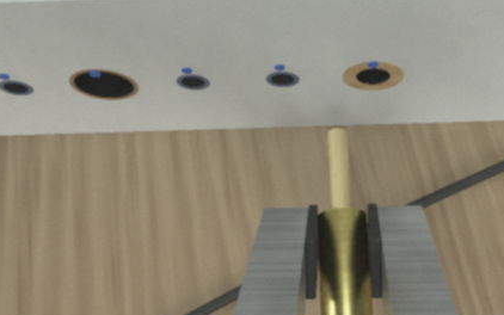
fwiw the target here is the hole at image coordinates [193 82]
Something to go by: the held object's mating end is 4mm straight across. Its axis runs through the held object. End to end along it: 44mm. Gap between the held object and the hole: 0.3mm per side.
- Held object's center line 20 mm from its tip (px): (342, 225)
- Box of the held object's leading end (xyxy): [330, 127, 344, 132]
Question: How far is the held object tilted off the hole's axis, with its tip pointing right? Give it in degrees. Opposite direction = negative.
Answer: -2
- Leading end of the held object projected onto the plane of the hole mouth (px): (336, 103)
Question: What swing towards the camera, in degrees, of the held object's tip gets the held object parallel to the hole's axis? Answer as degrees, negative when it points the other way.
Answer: 0
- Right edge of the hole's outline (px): (205, 82)
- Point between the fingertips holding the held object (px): (343, 229)
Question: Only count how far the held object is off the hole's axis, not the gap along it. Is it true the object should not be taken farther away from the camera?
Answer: Yes
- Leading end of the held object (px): (337, 130)
